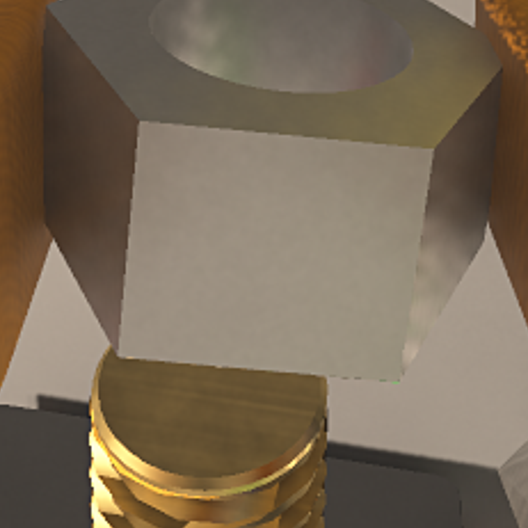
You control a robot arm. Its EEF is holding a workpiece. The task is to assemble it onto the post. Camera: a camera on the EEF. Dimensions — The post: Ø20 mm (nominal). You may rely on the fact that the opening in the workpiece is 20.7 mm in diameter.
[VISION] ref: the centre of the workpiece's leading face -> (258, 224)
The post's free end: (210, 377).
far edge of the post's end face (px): (214, 296)

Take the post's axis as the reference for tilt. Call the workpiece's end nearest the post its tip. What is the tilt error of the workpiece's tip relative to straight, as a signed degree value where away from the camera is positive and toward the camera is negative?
-3°

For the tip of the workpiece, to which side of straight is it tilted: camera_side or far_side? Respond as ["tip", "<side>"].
["tip", "camera_side"]
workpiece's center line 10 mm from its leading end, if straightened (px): (261, 113)
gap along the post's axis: 0.012 m

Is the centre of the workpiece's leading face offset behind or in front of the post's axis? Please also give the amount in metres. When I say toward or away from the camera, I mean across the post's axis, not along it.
0.003 m behind
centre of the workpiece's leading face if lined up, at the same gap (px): (212, 245)
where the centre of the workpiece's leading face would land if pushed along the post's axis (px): (255, 352)
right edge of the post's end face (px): (321, 378)

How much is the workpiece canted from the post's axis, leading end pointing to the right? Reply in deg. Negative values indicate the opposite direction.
-5

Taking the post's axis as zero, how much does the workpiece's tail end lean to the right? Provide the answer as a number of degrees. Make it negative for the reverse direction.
5
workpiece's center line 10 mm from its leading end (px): (271, 111)
